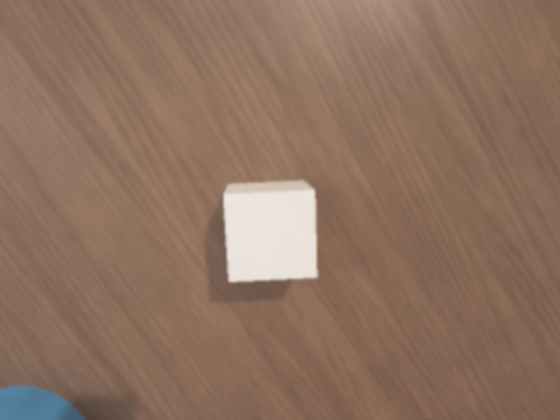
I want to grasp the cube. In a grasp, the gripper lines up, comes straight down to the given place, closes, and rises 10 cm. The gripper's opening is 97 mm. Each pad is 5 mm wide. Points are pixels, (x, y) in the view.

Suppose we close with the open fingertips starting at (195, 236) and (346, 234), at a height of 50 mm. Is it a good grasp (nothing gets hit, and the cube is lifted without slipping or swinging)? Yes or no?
Yes
